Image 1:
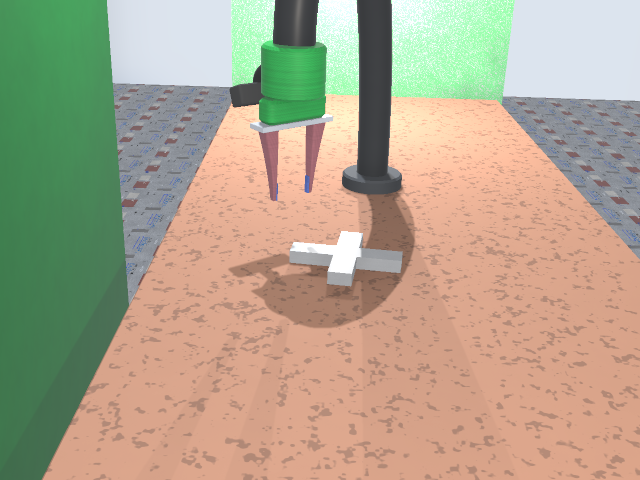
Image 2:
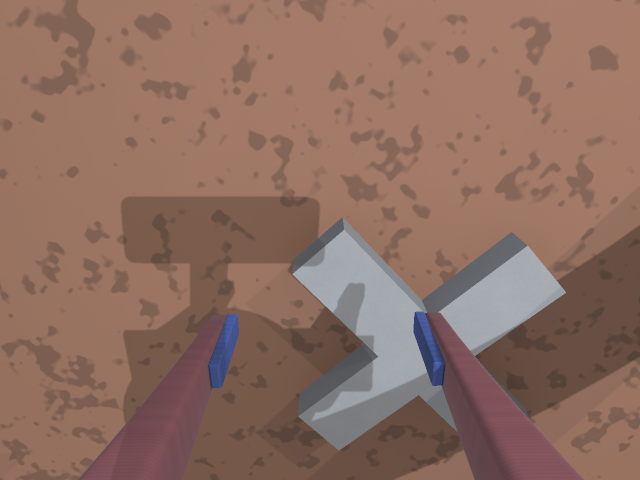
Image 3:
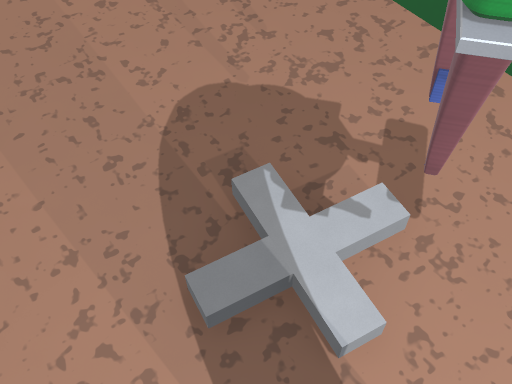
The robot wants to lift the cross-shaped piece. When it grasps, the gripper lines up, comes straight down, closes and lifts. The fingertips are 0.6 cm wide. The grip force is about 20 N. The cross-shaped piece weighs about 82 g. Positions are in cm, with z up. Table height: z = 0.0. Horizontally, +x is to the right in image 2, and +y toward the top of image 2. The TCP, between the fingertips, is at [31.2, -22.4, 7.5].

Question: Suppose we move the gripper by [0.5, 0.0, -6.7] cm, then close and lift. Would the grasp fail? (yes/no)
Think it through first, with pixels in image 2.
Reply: Open fingertips: [281, 230] and [392, 229]
Their height above the table: 0.8 cm
Way in: clear.
The fingers overlap it by 0.7 cm from their tips.
They meet a corner or a slope.
That's too steep for friction to hold.
Answer: yes
